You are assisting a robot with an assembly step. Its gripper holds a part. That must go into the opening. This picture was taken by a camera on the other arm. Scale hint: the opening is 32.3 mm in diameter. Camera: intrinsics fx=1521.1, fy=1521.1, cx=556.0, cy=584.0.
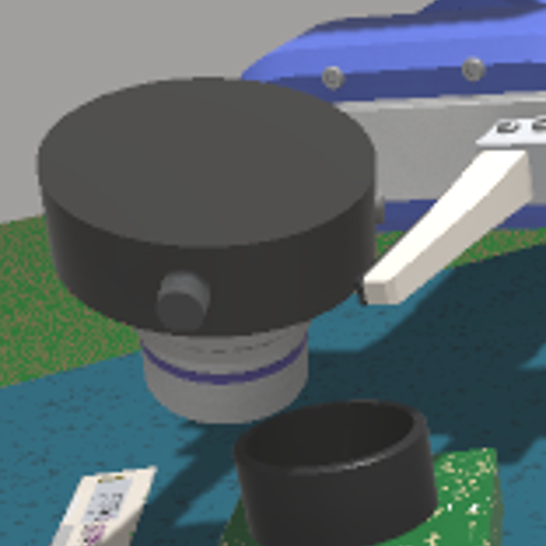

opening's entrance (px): [329, 433]
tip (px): [227, 376]
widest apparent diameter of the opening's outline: 171 px
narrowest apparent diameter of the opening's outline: 59 px
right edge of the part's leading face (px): [303, 370]
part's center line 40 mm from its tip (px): [213, 195]
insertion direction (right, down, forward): [0.10, 0.89, 0.45]
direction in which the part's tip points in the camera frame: [-0.09, 0.71, 0.70]
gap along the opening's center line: 8.6 mm
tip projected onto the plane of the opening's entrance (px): [236, 417]
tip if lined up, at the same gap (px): [321, 390]
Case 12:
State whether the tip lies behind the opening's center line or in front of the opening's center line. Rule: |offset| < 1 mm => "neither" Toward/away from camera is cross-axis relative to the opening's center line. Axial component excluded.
behind
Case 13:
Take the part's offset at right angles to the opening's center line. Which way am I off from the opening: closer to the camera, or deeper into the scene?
Deeper into the scene.
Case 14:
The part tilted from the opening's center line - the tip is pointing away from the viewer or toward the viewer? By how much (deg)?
away, 19.7 deg
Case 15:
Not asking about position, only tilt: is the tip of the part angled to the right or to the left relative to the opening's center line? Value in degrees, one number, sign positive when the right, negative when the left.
-6.3
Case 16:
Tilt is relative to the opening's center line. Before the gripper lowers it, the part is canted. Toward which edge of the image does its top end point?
Right
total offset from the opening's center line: 25.2 mm
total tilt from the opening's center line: 20.7 deg
